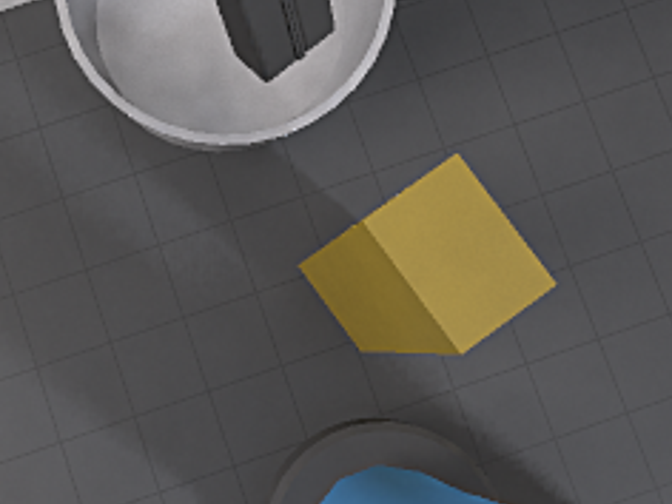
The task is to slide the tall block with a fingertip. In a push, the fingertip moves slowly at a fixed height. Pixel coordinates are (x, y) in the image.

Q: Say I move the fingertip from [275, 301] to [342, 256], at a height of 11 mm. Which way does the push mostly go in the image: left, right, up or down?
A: right

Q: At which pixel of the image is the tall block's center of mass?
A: [398, 272]

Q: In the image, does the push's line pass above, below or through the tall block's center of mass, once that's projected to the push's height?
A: Above it

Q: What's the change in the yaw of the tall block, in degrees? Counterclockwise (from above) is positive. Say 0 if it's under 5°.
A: -50
